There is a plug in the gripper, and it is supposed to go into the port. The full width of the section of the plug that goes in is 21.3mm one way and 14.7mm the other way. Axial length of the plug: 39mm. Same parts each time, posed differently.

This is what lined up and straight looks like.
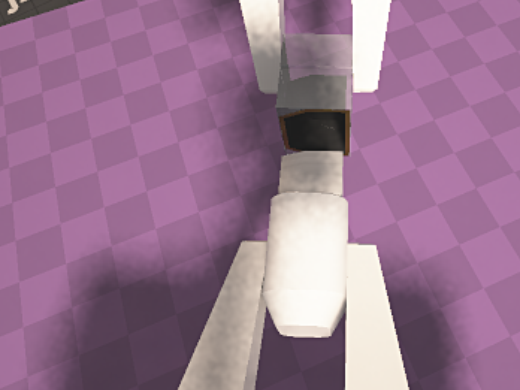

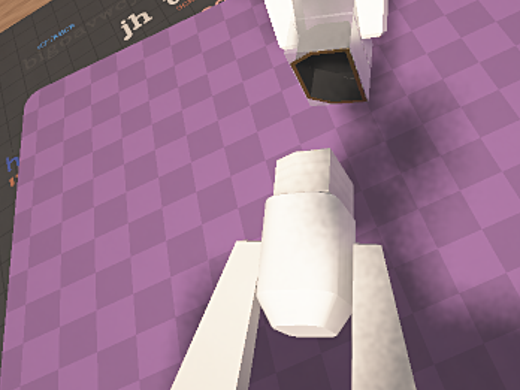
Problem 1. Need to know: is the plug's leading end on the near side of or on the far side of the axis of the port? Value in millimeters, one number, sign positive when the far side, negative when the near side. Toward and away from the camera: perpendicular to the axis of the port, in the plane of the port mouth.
-1.7
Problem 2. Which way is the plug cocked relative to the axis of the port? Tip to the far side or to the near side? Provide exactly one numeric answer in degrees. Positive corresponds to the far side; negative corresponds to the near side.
-1
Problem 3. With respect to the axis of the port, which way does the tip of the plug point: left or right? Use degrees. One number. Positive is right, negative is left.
-4
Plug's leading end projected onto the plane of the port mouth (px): x=327, y=75

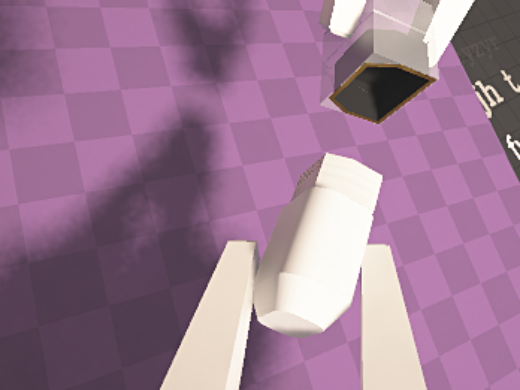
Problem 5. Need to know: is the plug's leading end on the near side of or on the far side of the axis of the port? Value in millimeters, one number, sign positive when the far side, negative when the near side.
15.4
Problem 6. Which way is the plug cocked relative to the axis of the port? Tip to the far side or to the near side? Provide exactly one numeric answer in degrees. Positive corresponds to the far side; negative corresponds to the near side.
9
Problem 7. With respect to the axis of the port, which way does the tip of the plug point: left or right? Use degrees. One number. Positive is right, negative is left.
13
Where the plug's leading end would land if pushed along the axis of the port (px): x=338, y=124

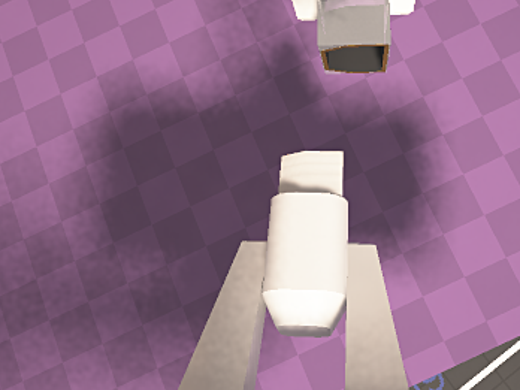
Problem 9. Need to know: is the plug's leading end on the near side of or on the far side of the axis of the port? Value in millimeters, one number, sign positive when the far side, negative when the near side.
-6.6
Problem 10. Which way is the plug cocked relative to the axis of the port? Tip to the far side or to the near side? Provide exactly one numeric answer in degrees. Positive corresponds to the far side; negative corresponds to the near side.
20
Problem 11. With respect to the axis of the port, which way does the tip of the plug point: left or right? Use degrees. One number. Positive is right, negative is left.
2
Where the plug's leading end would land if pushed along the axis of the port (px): x=313, y=52

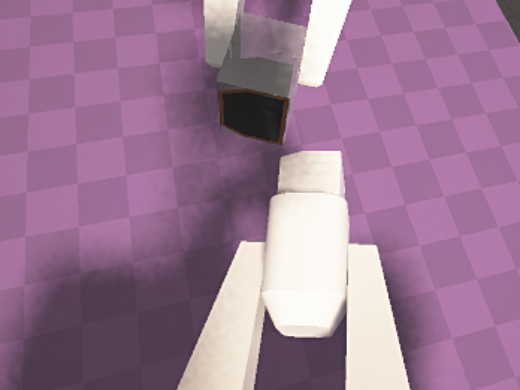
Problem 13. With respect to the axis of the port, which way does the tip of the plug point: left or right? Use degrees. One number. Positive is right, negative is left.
-8
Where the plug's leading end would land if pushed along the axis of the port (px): x=322, y=130

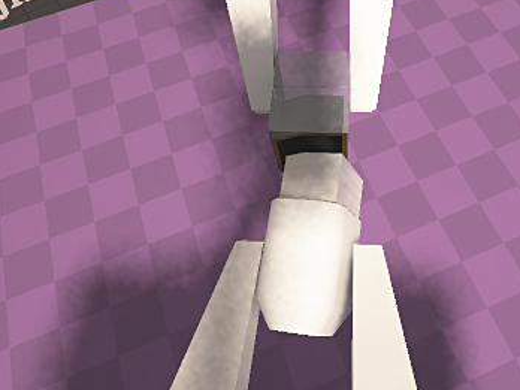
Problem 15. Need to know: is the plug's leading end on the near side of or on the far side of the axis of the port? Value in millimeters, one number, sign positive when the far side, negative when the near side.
0.6
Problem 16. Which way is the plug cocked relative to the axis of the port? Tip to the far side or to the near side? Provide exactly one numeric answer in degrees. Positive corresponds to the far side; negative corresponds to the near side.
-10
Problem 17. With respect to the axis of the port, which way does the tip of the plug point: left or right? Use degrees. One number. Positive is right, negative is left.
5
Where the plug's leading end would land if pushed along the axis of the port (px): x=325, y=158

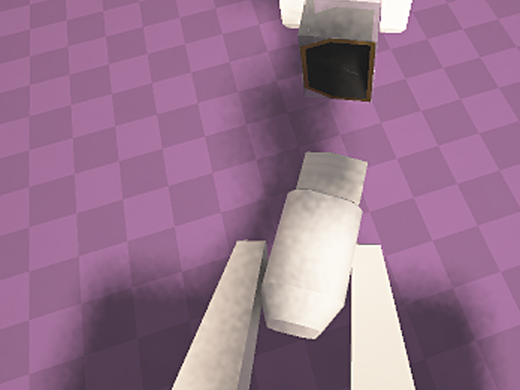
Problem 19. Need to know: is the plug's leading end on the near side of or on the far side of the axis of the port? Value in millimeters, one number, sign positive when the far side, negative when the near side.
13.7
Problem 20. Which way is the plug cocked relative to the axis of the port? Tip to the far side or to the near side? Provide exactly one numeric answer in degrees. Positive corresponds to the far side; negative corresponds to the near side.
0
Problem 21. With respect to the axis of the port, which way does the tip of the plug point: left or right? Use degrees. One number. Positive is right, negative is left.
5
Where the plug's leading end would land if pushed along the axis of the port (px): x=340, y=102
